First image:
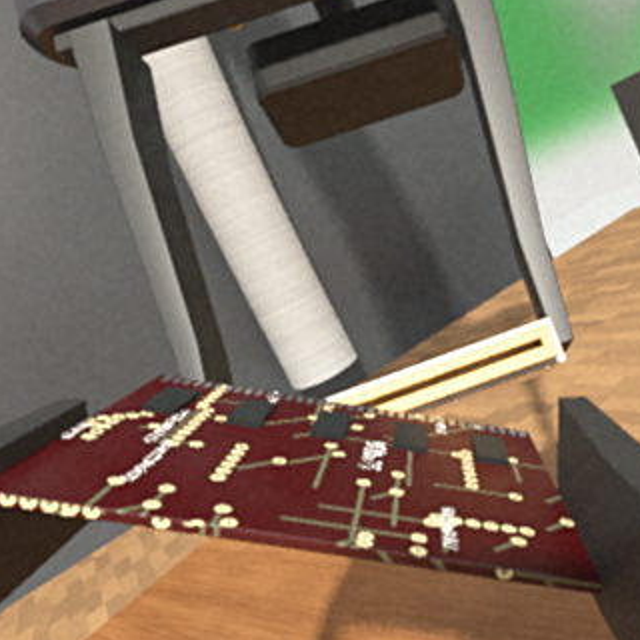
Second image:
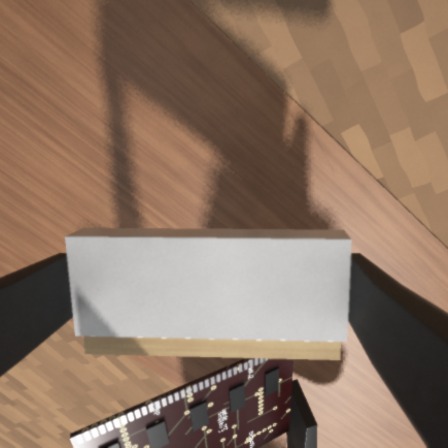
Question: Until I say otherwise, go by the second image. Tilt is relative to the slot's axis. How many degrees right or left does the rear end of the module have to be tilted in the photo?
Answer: 3° left.

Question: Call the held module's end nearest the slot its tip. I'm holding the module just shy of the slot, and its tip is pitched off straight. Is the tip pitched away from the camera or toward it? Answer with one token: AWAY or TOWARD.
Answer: TOWARD

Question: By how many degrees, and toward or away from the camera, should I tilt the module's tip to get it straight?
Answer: 18 degrees, away from the camera.

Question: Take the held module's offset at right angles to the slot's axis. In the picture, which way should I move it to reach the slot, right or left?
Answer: right

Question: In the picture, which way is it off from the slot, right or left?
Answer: left

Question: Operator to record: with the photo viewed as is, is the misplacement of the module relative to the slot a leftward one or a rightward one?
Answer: Leftward
